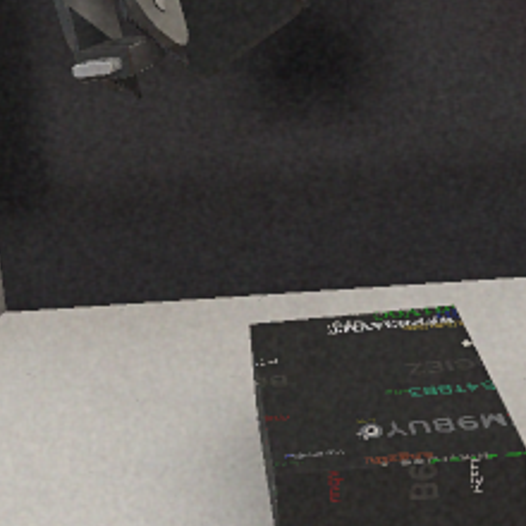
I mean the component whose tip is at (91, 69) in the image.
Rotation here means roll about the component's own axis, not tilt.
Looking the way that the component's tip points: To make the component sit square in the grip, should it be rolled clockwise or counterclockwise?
clockwise
